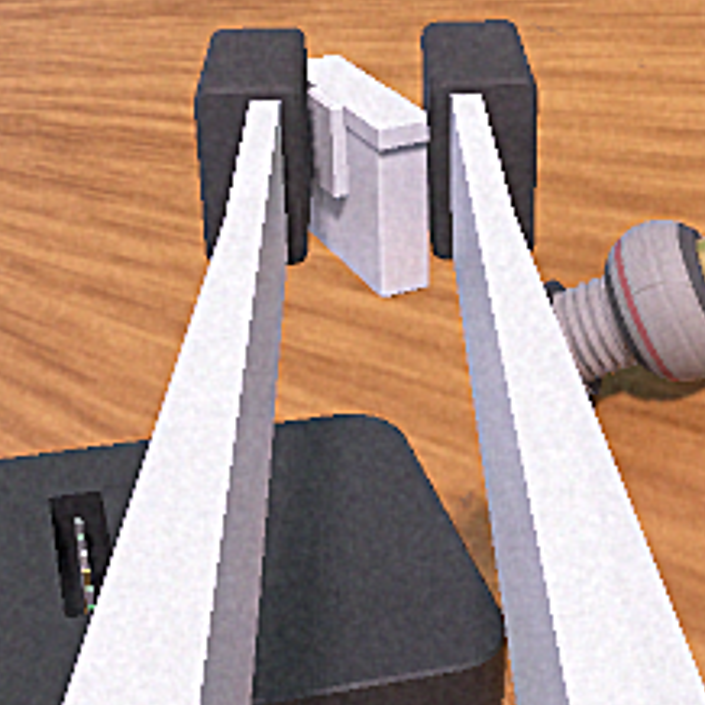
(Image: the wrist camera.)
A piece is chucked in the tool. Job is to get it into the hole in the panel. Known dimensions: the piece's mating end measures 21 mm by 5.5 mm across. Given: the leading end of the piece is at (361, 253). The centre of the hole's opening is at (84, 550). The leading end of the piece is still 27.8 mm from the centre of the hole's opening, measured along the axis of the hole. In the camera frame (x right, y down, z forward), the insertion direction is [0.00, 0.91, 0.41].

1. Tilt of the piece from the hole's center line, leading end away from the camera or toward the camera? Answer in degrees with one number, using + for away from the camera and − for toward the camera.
0

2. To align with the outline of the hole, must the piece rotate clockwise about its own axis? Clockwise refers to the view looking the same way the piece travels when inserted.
yes

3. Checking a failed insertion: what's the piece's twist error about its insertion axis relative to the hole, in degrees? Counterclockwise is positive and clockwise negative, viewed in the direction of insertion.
10°

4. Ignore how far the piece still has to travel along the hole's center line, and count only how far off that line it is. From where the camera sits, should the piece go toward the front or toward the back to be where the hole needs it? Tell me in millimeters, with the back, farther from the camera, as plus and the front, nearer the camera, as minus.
-11 mm

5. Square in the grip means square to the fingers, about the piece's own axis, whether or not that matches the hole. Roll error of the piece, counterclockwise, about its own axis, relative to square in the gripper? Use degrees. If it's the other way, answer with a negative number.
25
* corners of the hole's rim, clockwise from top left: (48, 497), (100, 490), (123, 609), (64, 618)
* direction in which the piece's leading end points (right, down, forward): [0.04, 0.91, 0.42]
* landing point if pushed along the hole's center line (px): (359, 476)
